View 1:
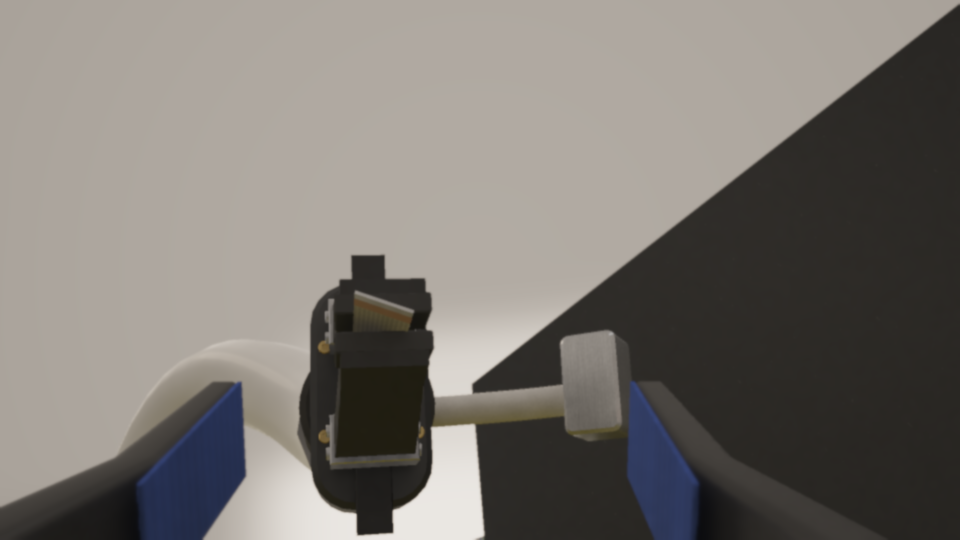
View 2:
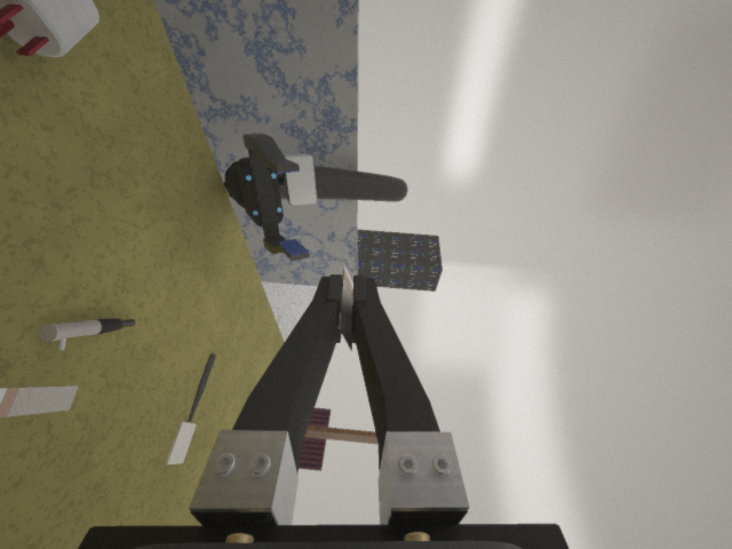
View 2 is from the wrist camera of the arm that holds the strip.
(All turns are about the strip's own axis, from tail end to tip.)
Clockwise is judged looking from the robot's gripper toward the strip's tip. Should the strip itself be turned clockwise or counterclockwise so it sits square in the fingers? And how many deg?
clockwise, 21°
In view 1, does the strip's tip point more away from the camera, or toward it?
toward
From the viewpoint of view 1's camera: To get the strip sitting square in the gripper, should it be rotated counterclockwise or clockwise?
counterclockwise
